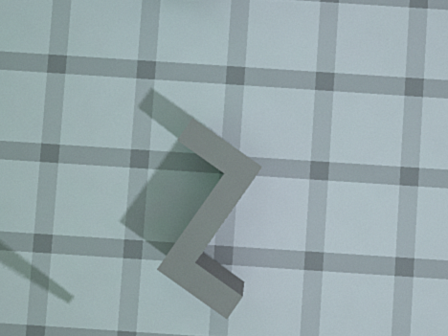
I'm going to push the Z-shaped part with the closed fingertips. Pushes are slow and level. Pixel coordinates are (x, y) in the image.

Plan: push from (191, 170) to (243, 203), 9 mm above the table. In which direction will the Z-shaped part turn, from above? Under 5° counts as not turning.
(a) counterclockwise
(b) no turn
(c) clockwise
c

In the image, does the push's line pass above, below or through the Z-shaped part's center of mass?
Above it

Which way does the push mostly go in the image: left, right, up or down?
right
